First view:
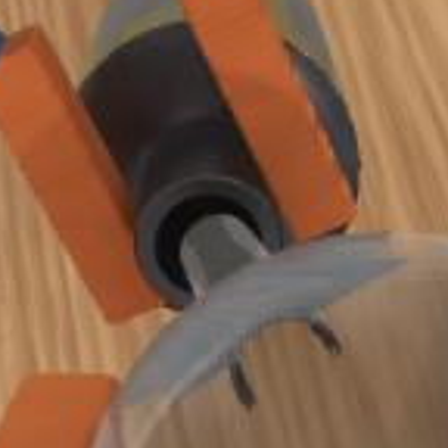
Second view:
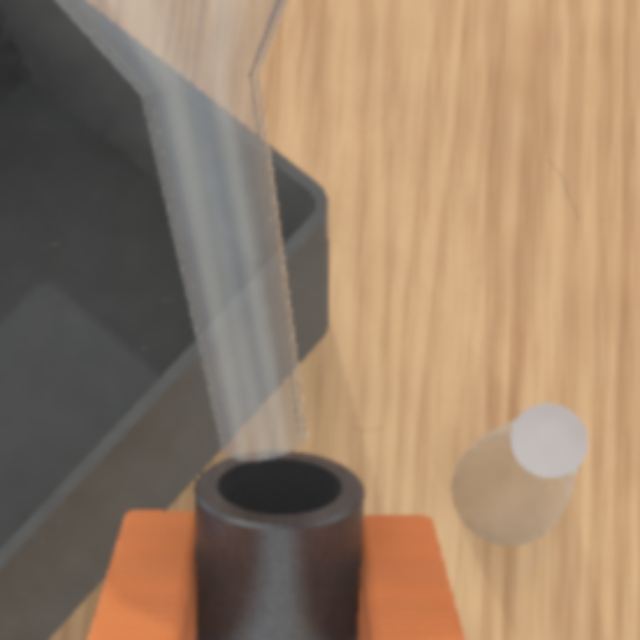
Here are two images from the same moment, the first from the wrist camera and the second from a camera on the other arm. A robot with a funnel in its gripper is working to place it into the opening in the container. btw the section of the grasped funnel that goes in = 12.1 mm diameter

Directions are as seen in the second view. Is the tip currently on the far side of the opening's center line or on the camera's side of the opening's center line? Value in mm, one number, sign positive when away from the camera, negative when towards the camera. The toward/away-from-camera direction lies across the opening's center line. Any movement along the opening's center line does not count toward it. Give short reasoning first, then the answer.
The second view: tip at (264,442), opening at (279,485)
The first view: tip at (217,250), opening at (208,246)
Let g be the gap along the axis, d the offset away from the second view's camera, and s the offset to the right in the second view
s ≈ -1.7 mm
In the second view it looks 4.7 mm out along the axis: 0.89 g + 0.45 d = 4.7
In the first view it looks 0.5 mm out along the axis: 0.34 g + 0.84 d + 0.41 s = 0.5
Solving: g = 5.7 mm, d = -0.9 mm
Answer: -0.9
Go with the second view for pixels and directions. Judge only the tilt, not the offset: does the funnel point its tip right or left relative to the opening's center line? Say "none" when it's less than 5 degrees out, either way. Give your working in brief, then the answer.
Tip at (264,442)
30 mm back along its center line: (216,176)
If it were straight, that would be at (267,175)
The difference has a component of 51.2 px left
At about 9.74 px/mm, that's 51.2 / 9.74 = 5.3 mm
Its tail end leans asin(5.3 / 30) = 10° that way, so its tip points right
Answer: right
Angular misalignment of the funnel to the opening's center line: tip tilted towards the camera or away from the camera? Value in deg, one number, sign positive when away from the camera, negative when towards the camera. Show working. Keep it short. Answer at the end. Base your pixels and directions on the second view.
If it were straight, the funnel would be seen about 65° from end-on
It's seen about 69° from end-on
Its tail end leans 69 - 65 = 4° away from the camera, so its tip points towards the camera
Answer: -4
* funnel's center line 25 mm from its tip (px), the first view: (258,319)
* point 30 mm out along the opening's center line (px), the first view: (208,336)
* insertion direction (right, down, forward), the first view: [-0.07, -0.35, 0.93]
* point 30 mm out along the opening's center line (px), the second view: (283,228)
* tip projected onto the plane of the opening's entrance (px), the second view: (264,488)
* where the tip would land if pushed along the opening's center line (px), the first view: (217,235)
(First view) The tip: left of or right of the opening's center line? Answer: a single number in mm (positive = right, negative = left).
1.2
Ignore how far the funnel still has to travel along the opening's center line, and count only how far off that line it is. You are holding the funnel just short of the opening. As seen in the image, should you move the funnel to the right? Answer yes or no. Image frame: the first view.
No
